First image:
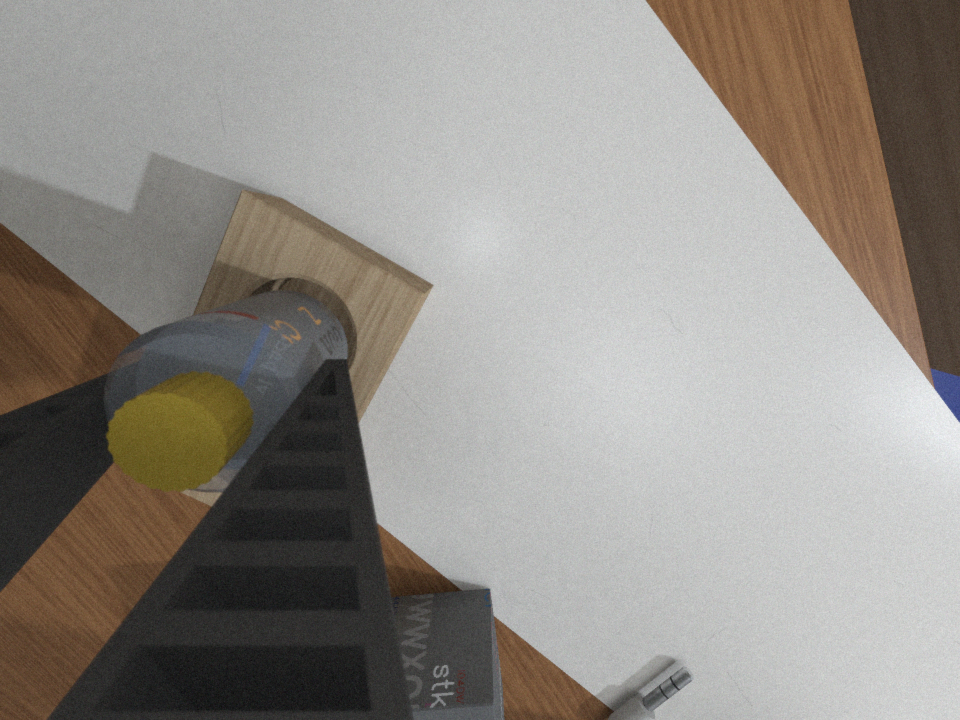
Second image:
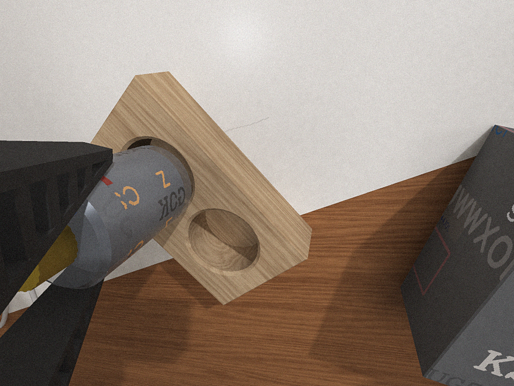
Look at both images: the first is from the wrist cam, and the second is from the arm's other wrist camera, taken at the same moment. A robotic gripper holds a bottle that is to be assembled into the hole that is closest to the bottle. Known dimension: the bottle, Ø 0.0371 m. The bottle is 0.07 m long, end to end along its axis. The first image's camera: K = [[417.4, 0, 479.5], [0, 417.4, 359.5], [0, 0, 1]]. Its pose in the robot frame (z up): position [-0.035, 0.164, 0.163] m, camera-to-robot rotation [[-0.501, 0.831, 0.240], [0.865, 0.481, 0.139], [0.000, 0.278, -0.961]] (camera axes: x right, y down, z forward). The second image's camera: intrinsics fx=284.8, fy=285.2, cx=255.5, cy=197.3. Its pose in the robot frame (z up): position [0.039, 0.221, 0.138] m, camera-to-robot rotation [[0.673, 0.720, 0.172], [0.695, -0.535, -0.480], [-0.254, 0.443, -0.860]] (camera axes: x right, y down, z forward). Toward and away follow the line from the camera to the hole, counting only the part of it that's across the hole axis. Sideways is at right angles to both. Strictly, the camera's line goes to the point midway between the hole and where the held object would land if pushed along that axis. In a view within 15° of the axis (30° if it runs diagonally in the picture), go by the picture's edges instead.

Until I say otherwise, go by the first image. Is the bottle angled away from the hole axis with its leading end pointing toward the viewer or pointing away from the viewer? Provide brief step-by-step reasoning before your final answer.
If it were straight, the bottle would be seen about 28° from end-on
It's seen about 21° from end-on
Its back end leans 28 - 21 = 7° toward the viewer, so its leading end points away from the viewer
=> away
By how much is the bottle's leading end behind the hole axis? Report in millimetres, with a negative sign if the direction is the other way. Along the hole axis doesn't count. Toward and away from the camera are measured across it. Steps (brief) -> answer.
The first image: leading end at (290,346), hole at (294,336)
The second image: leading end at (157,183), hole at (155,178)
Let g be the gap along the axis, d the offset away from the first image's camera, and s the offset downward in the first image
s ≈ 2.2 mm
In the first image it looks 2.8 mm out along the axis: 0.45 g + 0.89 d - 0.01 s = 2.8
In the second image it looks 0.9 mm out along the axis: 0.66 g + 0.29 d - 0.69 s = 0.9
Solving: g = 2.9 mm, d = 1.7 mm
=> 1.7
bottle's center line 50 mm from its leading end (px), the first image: (221,401)
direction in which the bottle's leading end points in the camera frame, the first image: [-0.14, -0.27, 0.95]
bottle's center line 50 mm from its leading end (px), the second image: (71,228)
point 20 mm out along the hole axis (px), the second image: (129,196)
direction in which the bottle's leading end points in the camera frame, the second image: [0.22, -0.32, 0.92]
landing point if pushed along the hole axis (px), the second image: (160,181)
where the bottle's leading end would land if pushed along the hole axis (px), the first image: (294,344)
